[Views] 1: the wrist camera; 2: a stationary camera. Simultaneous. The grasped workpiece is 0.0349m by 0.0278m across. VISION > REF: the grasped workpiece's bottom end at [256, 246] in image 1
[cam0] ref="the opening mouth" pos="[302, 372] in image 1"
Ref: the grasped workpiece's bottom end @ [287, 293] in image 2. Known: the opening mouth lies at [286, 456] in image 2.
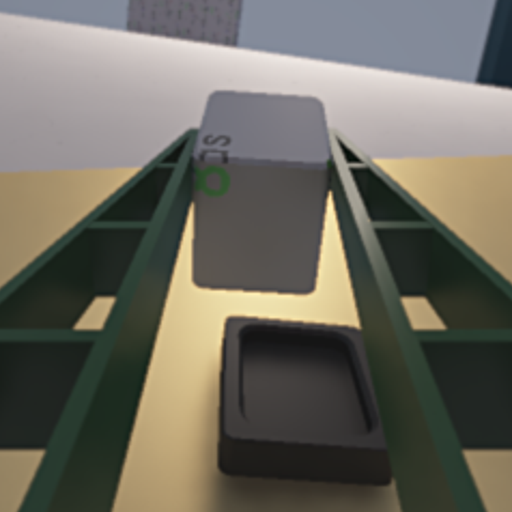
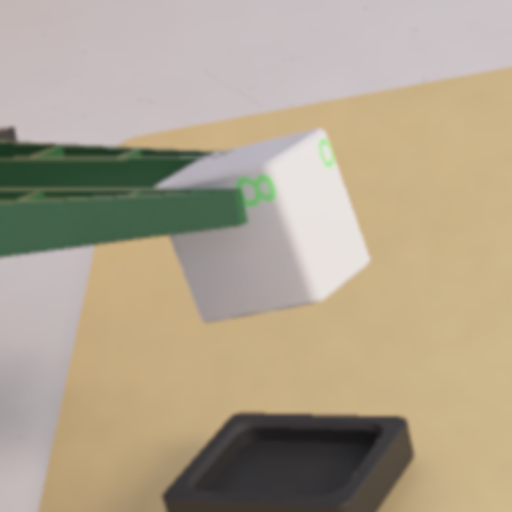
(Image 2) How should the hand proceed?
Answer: Swing the grasped workpiece's back end 7° right and 10° to the near side, pivoting on its leading end. Twist it 3° counterclockwise, as seen from its back end. Move the grasped workpiece 9 mm left and 15 mm to the near side. Then guide it straight in.
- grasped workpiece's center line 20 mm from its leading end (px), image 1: [261, 176]
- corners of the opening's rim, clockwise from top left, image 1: [242, 324], [347, 334], [377, 432], [245, 422]
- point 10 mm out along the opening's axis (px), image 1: [308, 340]
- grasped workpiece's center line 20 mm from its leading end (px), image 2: [257, 213]
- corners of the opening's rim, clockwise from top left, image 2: [242, 421], [384, 425], [334, 493], [186, 487]
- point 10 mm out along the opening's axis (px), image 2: [277, 419]
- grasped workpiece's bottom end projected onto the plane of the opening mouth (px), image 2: [317, 420]
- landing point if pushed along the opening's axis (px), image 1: [237, 365]
